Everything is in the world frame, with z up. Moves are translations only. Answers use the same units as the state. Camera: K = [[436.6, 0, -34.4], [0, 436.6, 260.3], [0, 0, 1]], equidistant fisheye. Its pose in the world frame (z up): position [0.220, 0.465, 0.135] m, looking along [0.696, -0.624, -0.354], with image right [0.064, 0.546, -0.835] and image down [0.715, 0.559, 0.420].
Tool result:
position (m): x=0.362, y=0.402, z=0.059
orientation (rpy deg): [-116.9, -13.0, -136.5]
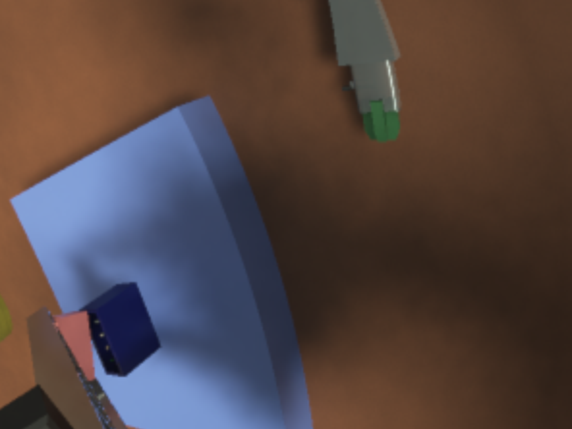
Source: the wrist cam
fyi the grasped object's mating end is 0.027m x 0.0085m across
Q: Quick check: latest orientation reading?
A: [-116.9, -13.0, -136.5]

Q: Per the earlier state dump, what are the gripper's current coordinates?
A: x=0.362, y=0.402, z=0.059

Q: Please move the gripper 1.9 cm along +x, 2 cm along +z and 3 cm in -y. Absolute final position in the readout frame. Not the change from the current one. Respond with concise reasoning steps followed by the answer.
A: Now at x=0.362, y=0.402, z=0.059
Move by x=0.019, y=-0.030, z=0.020
x: 0.362 + 0.019 = 0.381
y: 0.402 - 0.030 = 0.372
z: 0.059 + 0.020 = 0.079
Final answer: x=0.381, y=0.372, z=0.079
